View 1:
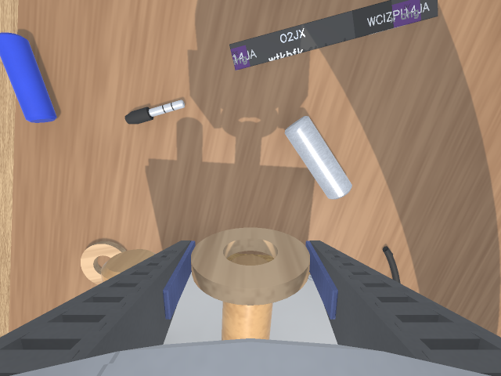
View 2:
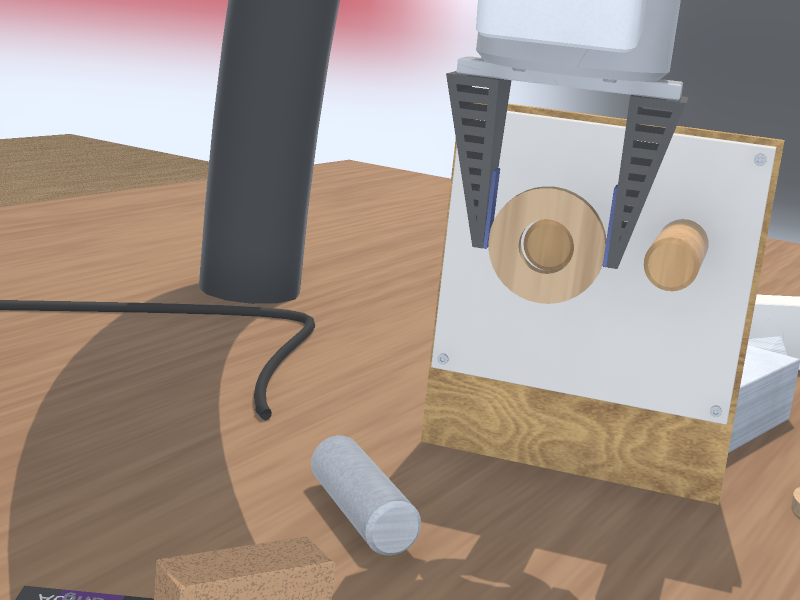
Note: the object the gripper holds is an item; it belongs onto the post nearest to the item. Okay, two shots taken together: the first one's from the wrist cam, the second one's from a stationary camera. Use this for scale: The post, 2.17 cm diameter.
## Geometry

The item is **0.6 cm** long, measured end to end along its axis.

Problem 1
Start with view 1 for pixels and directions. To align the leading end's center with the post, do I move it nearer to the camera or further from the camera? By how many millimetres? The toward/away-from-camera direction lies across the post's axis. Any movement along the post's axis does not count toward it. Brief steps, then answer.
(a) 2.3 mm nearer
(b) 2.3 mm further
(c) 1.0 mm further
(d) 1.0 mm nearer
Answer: View 1: leading end at (250, 264), post at (250, 266)
View 2: leading end at (548, 243), post at (548, 245)
Let g be the gap along the axis, d the offset away from view 1's camera, and s the offset to the right in view 1
s ≈ 0.1 mm
In view 1 it looks 0.8 mm out along the axis: 0.85 g + 0.53 d = 0.8
In view 2 it looks -0.7 mm across the axis (down is positive): 0.62 d - 0.78 s = -0.7
Solving: g = 1.6 mm, d = -1.0 mm
Answer: c
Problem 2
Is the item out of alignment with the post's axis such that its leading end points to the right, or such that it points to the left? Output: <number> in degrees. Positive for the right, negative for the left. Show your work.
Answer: Leading end at (250, 264)
10 mm back along its center line: (250, 241)
If it were straight, that would be at (251, 241)
The difference has a component of 1.5 px to the left
At about 2.49 px/mm, that's 1.5 / 2.49 = 0.6 mm
Its tail end leans asin(0.6 / 10) = 3° that way, so its leading end points to the right
Answer: 3
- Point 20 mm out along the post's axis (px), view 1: (253, 221)
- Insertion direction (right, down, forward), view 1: [-0.06, 0.97, 0.22]
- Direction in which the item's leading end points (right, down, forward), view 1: [0.00, 0.98, 0.22]
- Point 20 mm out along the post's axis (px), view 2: (538, 254)
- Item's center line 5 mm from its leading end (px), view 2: (546, 246)
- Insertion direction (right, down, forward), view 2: [0.30, -0.21, 0.93]
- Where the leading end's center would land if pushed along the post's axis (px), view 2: (548, 243)
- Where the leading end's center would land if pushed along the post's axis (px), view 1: (250, 267)
